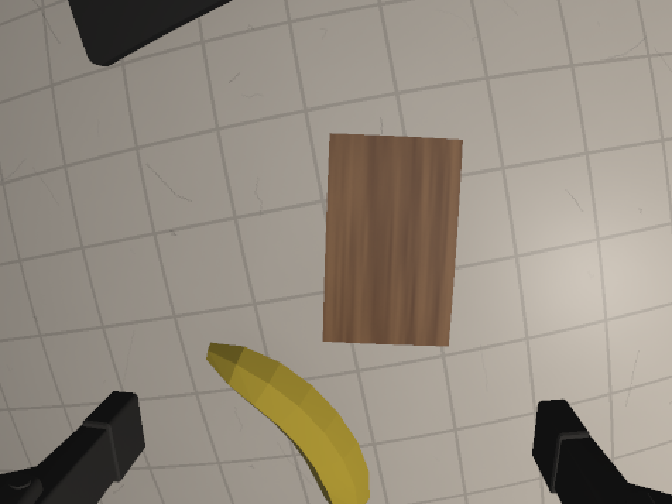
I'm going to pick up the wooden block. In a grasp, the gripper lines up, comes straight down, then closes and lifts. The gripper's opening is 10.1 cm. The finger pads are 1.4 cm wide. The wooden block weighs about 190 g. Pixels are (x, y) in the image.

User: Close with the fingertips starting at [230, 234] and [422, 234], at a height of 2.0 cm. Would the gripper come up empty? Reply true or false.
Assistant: true
